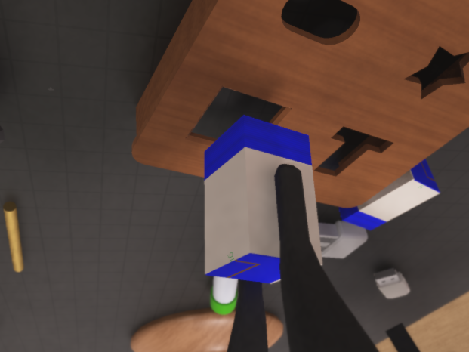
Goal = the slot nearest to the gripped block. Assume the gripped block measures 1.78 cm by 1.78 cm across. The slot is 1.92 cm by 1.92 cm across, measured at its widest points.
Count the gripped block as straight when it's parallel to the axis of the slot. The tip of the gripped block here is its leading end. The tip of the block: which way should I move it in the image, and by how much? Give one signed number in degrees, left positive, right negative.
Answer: 7°
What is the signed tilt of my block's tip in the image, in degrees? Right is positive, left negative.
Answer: 7°
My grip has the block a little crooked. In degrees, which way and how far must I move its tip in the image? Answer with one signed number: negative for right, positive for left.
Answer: 7°
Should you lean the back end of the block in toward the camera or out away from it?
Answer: toward
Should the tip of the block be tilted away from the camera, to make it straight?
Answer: Yes
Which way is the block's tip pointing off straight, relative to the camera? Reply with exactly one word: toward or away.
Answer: toward
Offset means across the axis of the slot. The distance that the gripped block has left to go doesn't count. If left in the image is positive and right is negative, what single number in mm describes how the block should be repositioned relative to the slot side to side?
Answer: +4 mm
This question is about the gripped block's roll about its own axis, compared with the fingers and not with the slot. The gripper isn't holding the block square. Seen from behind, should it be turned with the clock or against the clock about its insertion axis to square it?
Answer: It should be turned against the clock.
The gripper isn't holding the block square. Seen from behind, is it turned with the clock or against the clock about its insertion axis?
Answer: It's turned with the clock.
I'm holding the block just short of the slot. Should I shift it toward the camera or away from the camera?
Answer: I should shift it away from the camera.
